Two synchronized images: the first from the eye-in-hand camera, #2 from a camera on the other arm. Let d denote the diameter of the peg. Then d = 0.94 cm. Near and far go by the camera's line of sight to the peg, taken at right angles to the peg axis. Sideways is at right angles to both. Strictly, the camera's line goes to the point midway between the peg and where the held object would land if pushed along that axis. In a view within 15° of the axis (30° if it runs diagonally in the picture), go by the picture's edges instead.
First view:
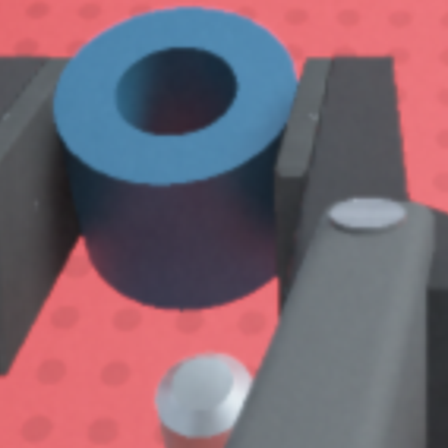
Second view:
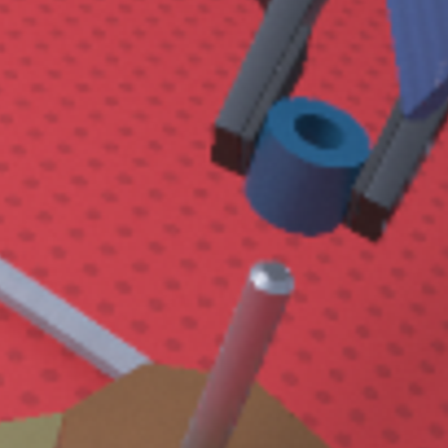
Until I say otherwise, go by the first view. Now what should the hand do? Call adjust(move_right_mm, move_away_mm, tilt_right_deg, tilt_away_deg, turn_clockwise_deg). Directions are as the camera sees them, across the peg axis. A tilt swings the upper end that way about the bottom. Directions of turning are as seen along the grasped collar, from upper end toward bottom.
adjust(-1.9, -3.1, 0, 0, 0)
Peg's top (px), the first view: (202, 383)
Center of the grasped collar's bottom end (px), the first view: (196, 220)
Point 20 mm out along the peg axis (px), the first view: (180, 254)
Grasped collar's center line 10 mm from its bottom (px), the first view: (185, 145)
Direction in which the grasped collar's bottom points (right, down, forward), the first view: [0.00, 0.75, 0.66]
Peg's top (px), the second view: (275, 271)
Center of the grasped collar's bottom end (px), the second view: (293, 201)
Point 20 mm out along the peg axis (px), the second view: (304, 195)
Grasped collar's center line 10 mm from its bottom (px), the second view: (309, 160)
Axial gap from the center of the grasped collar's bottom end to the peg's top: 20.4 mm
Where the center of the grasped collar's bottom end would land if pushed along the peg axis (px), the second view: (264, 278)
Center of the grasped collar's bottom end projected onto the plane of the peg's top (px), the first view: (217, 352)
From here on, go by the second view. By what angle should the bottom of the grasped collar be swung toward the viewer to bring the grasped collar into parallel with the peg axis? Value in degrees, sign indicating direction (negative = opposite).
0.0
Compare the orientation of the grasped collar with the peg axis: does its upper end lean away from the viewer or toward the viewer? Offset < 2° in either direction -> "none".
none
